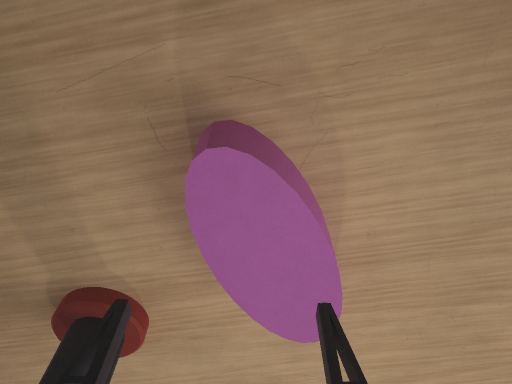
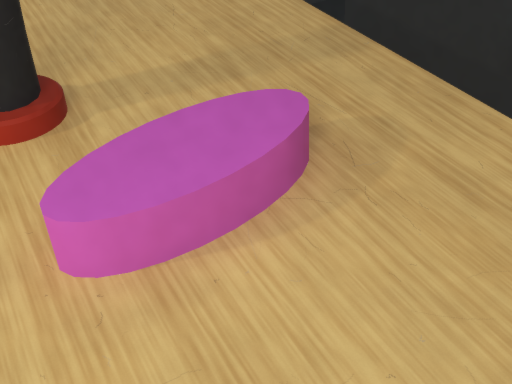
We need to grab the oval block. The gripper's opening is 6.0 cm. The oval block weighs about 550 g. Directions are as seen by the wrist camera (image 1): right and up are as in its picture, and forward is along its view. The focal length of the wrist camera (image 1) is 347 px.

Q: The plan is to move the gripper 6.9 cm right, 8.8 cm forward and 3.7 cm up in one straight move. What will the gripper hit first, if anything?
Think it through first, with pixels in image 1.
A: Path of the gripper's tip: (223, 307) to (356, 192)
Height above the table: 15.4 cm to 5.9 cm
Nothing is in the way.
Answer: Nothing

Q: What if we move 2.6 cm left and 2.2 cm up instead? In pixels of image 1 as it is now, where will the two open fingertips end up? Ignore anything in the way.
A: (50, 236) and (235, 240)

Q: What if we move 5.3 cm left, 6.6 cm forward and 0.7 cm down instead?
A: (74, 277) and (191, 279)
